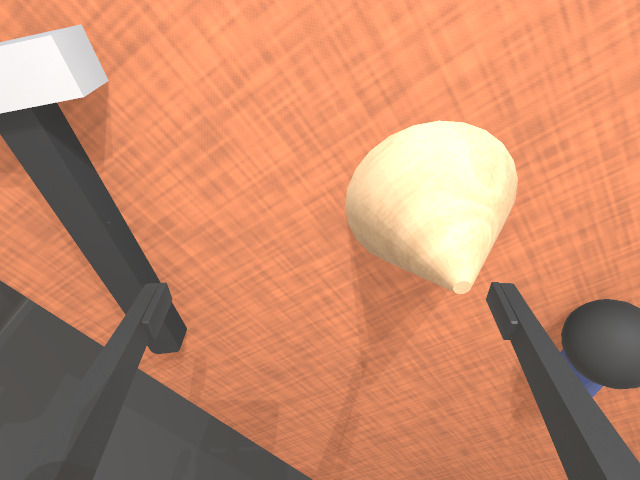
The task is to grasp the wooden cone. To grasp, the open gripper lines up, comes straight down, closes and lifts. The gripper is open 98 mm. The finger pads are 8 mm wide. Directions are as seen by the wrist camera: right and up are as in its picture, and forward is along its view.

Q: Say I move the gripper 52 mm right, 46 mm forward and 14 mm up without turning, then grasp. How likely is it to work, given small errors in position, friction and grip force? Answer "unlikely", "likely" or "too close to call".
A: too close to call

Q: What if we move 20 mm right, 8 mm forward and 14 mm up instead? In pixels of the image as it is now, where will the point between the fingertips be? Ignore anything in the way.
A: [387, 244]
